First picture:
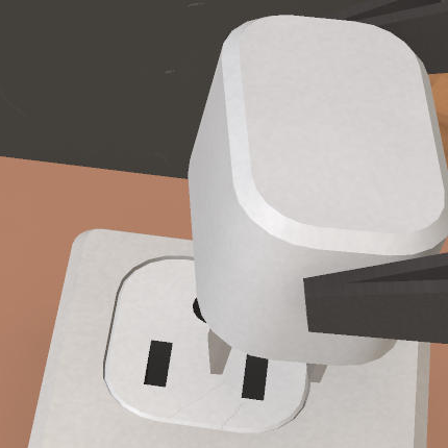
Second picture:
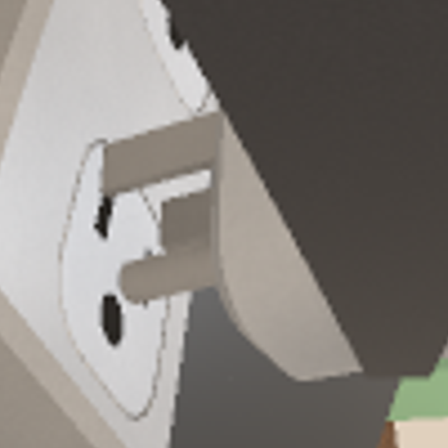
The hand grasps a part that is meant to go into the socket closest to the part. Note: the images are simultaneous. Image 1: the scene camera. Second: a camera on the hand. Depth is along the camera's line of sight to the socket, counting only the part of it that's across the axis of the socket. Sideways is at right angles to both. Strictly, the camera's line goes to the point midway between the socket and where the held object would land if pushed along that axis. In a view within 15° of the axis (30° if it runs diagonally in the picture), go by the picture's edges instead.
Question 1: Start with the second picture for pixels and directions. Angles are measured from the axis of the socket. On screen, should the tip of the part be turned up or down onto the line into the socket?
up
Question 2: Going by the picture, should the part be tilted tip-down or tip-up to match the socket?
tip-up
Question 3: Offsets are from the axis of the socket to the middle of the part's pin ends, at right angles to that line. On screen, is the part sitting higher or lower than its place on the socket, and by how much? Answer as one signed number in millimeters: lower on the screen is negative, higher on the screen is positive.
+4.3 mm
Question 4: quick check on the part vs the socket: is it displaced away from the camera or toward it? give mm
toward the camera, 4.3 mm
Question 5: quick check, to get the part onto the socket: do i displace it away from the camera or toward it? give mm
away from the camera, 4.3 mm
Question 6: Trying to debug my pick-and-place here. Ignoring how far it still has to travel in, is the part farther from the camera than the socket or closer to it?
Closer
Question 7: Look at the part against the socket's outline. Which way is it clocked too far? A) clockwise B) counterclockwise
B
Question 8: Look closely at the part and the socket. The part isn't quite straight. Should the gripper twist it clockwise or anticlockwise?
clockwise
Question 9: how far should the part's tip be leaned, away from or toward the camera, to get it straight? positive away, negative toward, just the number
-5°
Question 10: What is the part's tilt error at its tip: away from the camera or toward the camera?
The tip is off by 5° away from the camera.
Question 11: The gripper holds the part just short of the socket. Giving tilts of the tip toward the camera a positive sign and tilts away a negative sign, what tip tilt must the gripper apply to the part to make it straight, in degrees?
+5°
